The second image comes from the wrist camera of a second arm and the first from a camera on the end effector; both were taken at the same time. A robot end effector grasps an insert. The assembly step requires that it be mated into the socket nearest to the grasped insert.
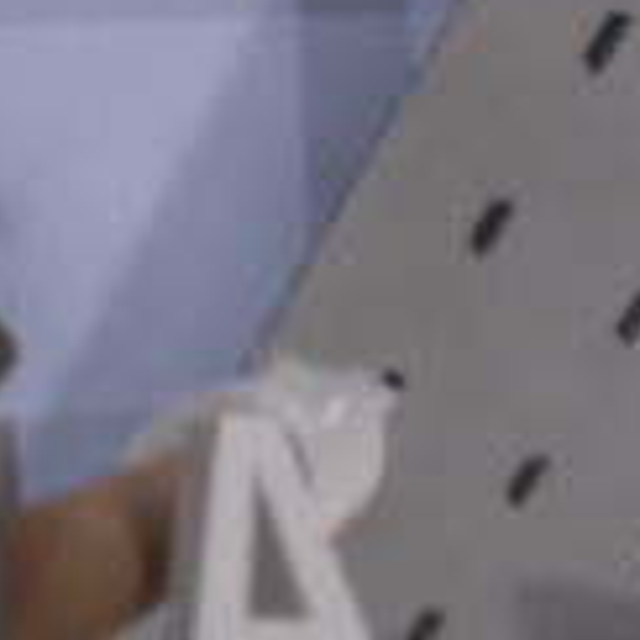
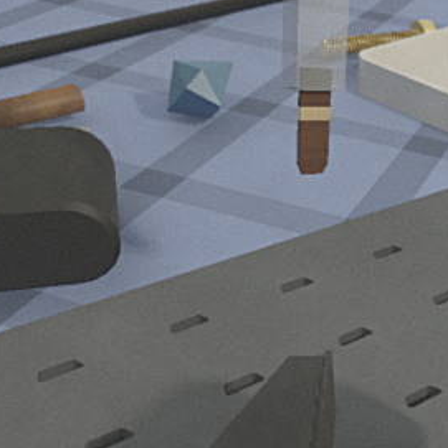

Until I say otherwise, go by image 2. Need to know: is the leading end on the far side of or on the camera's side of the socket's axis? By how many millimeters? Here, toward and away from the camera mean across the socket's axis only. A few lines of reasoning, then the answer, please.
Image 2: leading end at (310, 173), socket at (295, 284)
Image 1: leading end at (372, 411), socket at (382, 396)
Let g be the gap along the axis, d the offset away from image 2's camera, and s the offset to the right in image 2
s ≈ 2.3 mm
In image 2 it looks 17.8 mm out along the axis: 0.82 g + 0.57 d - 0.01 s = 17.8
In image 1 it looks 1.5 mm out along the axis: 0.34 g - 0.77 d - 0.54 s = 1.5
Solving: g = 18.5 mm, d = 4.6 mm
Final answer: 4.6 mm to the far side
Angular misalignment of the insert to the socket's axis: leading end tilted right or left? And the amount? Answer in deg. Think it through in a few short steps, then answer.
Leading end at (310, 173)
20 mm back along its center line: (315, 38)
If it were straight, that would be at (312, 45)
The difference has a component of 3.2 px right
At about 6.88 px/mm, that's 3.2 / 6.88 = 0.5 mm
Its tail end leans asin(0.5 / 20) = 1° that way, so its leading end points left
Final answer: 1° left
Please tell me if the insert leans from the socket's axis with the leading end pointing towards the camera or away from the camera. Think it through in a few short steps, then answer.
If it were straight, the insert would be seen about 63° from end-on
It's seen about 79° from end-on
Its tail end leans 79 - 63 = 16° away from the camera, so its leading end points towards the camera
Final answer: Towards
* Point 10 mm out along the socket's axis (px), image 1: (376, 432)
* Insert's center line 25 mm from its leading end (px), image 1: (320, 439)
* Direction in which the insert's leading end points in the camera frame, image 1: [0.19, -0.13, 0.97]
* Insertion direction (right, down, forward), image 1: [0.09, -0.38, 0.92]
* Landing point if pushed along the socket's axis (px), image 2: (309, 269)
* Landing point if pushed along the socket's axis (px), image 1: (384, 346)
